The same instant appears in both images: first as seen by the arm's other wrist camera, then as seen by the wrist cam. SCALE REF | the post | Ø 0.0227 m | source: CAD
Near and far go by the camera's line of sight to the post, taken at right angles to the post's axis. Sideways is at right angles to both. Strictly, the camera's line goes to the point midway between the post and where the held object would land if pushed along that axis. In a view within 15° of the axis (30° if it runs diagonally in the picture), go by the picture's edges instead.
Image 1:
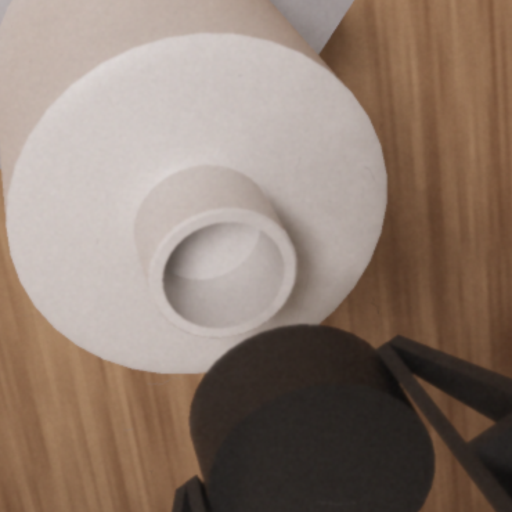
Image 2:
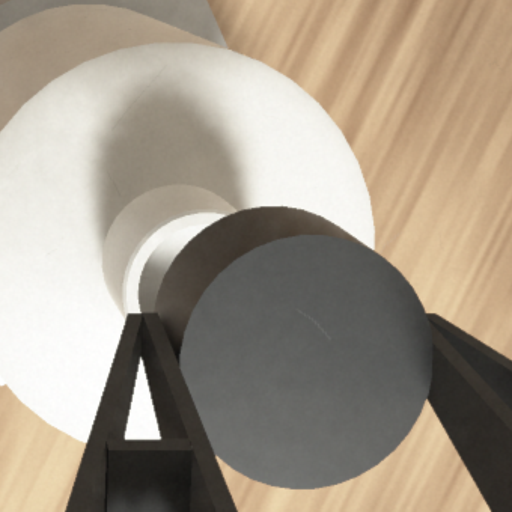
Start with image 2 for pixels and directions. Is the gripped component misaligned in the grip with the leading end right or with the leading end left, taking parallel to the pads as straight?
left

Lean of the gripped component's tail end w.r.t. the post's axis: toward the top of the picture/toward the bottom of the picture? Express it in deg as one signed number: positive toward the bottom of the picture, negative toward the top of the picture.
0

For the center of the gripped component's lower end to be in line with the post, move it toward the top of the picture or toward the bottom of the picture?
down
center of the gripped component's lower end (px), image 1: (292, 412)
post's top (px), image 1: (223, 276)
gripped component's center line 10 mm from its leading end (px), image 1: (315, 464)
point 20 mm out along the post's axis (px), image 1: (256, 353)
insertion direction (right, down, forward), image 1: [-0.04, -0.38, 0.92]
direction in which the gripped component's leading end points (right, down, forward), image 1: [-0.04, -0.37, 0.93]
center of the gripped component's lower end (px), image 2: (269, 322)
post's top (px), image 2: (205, 291)
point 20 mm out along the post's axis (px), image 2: (249, 342)
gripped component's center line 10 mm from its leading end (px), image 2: (299, 353)
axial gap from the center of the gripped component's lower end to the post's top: 27.5 mm
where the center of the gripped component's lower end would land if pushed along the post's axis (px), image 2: (204, 255)
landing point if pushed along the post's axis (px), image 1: (242, 297)
